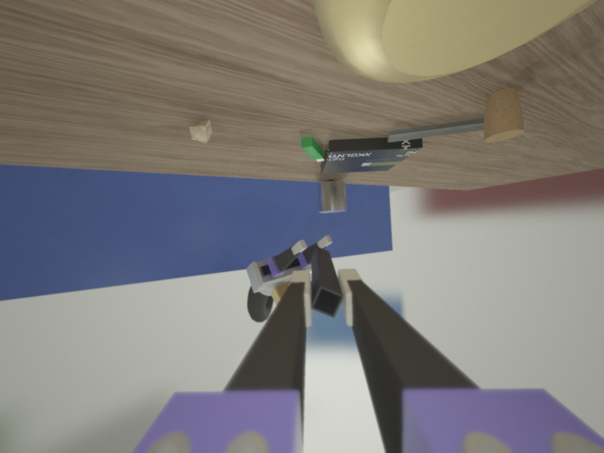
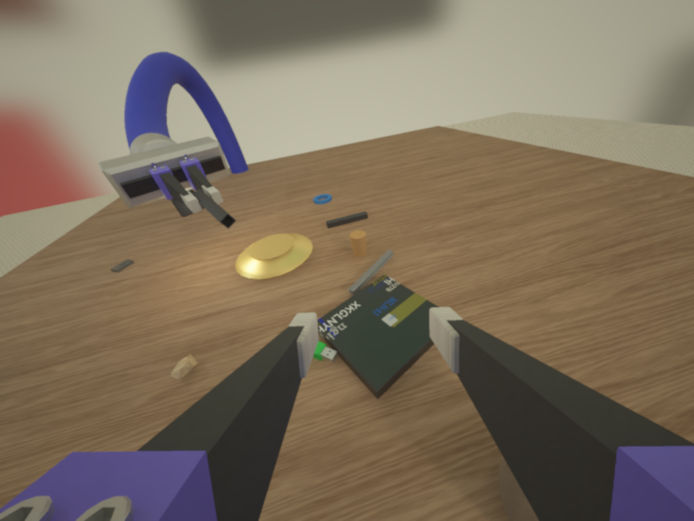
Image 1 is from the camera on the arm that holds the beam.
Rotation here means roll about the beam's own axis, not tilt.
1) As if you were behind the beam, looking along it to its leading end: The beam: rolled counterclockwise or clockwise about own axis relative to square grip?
Clockwise
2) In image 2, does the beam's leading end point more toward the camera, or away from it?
Toward
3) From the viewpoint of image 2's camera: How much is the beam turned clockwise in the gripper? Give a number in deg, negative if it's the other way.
-26
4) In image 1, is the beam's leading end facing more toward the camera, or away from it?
Away
